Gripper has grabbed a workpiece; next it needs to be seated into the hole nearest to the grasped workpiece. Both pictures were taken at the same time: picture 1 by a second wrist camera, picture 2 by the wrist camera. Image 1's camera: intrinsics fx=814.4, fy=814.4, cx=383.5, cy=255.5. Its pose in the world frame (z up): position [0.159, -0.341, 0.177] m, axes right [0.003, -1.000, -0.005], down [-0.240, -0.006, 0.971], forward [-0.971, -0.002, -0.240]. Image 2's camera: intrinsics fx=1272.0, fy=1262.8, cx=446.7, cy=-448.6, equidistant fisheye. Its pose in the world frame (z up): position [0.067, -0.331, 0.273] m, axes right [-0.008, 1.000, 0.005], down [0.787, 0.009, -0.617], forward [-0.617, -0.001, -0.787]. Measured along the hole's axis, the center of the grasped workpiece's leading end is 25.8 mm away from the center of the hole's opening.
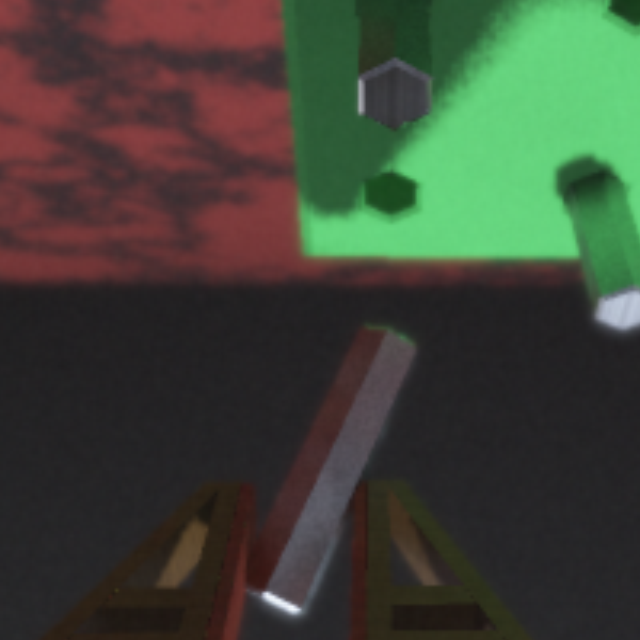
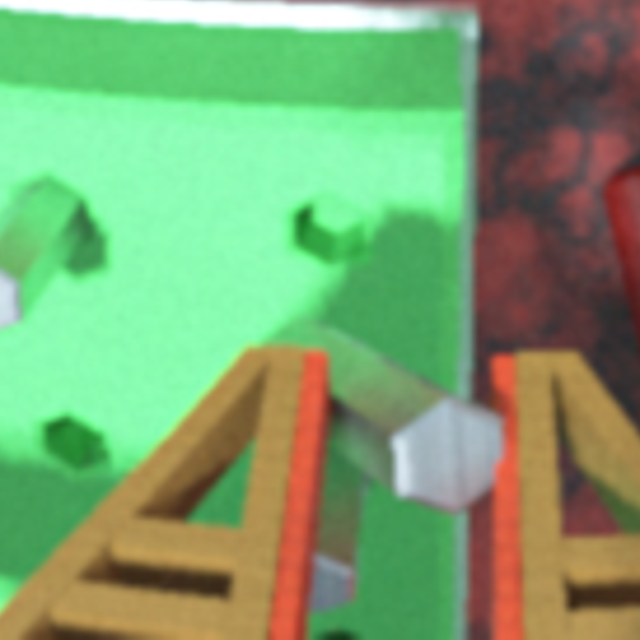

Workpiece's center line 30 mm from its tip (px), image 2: (450, 456)
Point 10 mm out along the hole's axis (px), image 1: (390, 246)
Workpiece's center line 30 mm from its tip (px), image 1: (273, 594)
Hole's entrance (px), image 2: (328, 235)
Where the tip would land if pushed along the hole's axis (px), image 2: (328, 234)
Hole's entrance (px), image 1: (390, 197)
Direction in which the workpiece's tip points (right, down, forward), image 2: [-0.40, 0.37, 0.84]
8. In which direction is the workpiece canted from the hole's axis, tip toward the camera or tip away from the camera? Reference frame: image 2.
Away
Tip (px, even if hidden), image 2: (300, 359)
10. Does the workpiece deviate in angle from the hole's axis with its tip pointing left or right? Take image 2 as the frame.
Left
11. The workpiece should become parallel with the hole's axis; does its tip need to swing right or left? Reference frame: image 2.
Right
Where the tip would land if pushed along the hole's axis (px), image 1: (390, 197)
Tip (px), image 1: (391, 340)
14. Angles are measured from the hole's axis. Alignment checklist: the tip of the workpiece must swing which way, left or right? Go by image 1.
left
